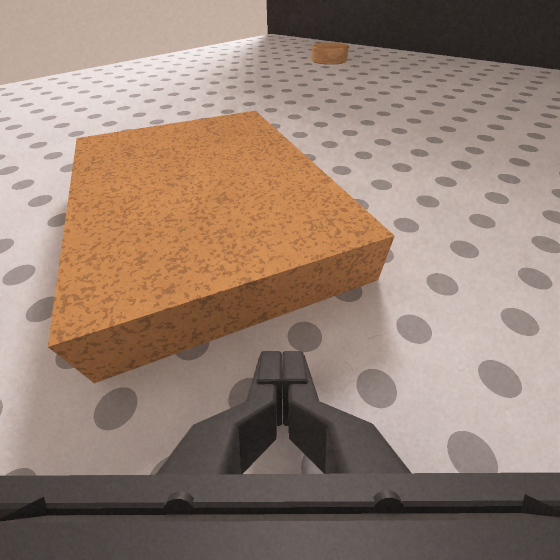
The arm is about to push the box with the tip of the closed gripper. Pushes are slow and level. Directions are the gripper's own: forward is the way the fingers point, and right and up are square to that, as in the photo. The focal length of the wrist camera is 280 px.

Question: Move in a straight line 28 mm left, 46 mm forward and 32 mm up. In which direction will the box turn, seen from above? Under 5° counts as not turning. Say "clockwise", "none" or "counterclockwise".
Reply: none
